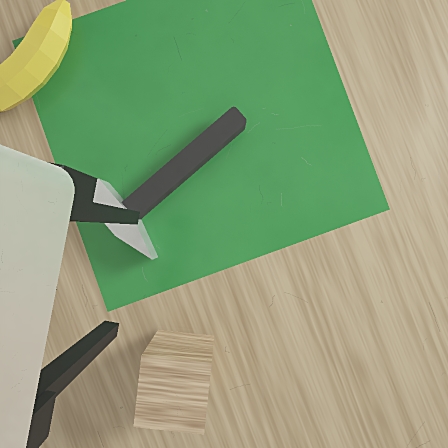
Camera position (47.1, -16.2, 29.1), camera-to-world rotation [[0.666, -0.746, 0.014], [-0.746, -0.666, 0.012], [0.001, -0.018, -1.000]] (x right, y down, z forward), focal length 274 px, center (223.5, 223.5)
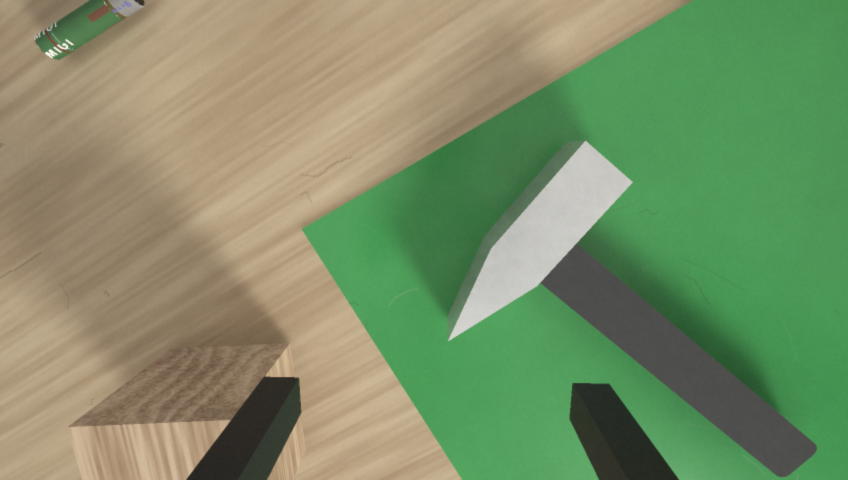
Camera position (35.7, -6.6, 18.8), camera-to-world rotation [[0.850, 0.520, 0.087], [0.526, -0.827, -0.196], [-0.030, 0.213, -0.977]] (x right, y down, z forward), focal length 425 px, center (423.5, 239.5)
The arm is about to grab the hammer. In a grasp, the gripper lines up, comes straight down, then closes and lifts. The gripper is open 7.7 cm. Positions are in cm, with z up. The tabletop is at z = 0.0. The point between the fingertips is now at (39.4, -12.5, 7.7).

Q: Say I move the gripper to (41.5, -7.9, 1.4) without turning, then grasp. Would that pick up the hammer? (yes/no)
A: yes
